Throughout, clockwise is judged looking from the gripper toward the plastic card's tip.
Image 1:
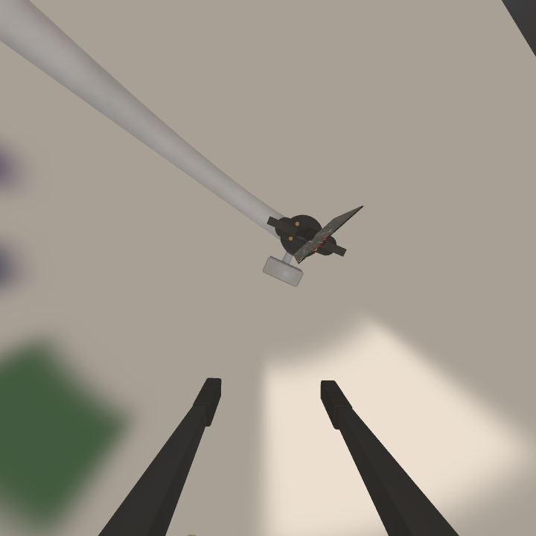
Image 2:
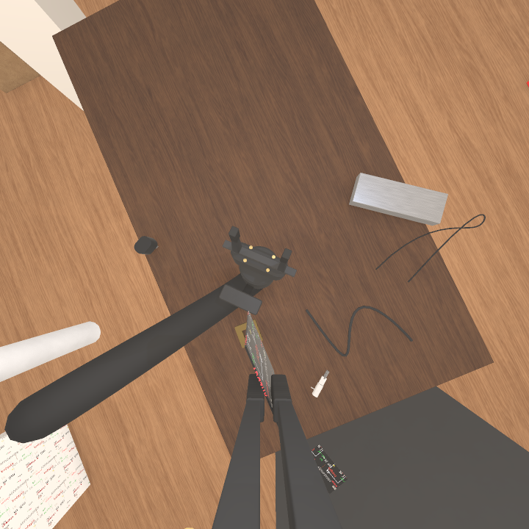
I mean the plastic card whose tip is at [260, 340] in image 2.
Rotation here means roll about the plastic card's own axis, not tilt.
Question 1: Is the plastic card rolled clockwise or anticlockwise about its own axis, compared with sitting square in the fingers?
Anticlockwise

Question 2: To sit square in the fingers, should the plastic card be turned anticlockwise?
No
